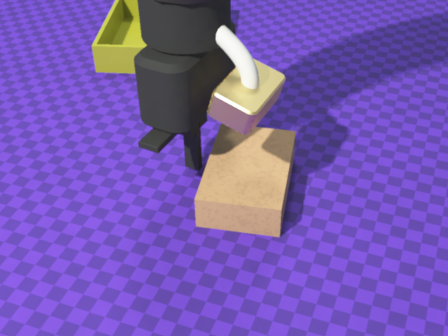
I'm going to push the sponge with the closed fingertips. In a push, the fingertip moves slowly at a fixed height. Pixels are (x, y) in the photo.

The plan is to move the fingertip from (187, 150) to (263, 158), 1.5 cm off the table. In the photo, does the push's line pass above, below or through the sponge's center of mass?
Above it

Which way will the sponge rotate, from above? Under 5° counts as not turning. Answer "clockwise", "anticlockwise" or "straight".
clockwise
